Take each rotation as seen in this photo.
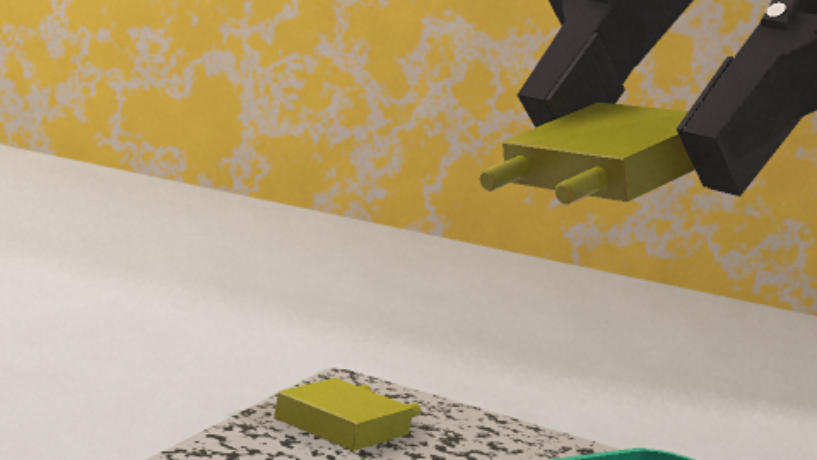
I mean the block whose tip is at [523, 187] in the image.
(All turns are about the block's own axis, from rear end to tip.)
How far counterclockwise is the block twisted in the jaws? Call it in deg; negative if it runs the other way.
6
